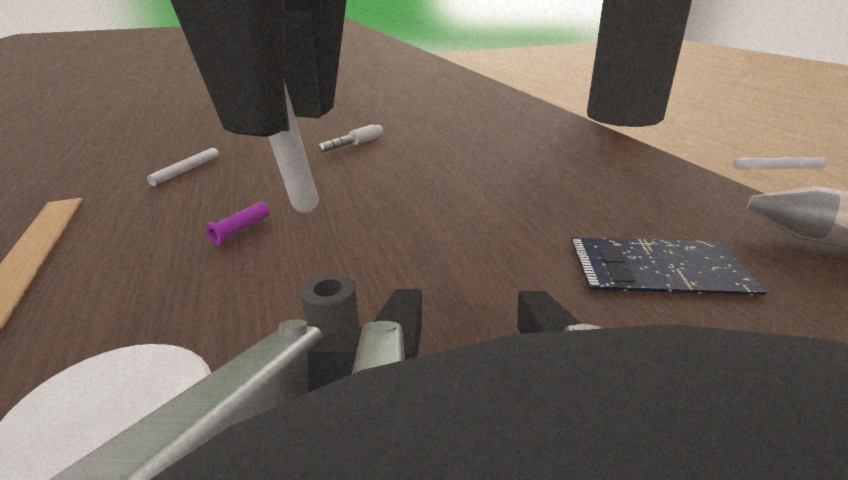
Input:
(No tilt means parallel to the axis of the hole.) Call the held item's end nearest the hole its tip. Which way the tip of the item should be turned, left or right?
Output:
It should be turned to the left.
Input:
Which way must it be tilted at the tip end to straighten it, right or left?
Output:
left
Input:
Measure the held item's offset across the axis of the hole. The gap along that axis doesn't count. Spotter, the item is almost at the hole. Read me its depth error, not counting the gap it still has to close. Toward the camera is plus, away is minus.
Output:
+1.9 mm
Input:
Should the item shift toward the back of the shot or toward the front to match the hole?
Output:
Toward the back
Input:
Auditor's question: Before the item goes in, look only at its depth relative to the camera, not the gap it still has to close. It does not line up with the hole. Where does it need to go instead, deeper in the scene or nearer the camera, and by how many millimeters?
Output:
Deeper in the scene, 1.9 mm
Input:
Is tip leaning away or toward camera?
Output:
away
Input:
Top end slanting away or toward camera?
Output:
toward
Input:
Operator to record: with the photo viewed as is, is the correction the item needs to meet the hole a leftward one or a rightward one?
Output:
Rightward
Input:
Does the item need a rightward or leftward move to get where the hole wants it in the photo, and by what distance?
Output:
Rightward, 2.2 mm
